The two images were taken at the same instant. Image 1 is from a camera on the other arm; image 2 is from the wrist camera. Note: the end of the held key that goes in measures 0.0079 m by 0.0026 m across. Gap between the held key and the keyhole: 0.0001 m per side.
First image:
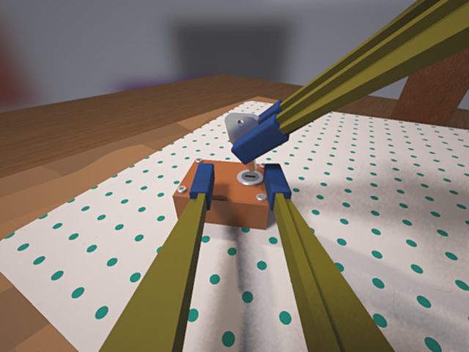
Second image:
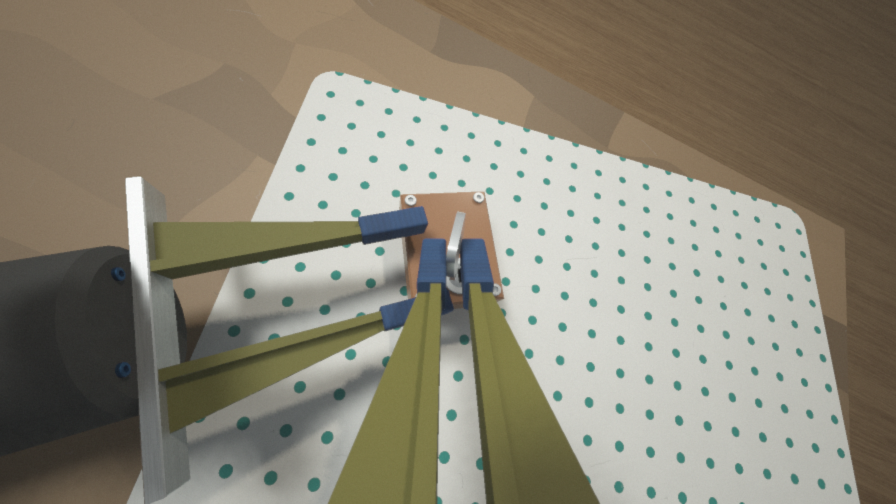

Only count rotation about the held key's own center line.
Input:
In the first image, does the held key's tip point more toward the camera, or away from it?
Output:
away
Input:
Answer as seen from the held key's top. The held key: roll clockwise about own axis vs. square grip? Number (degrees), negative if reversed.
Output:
+12
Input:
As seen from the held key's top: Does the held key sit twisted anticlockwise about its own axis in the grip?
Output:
no
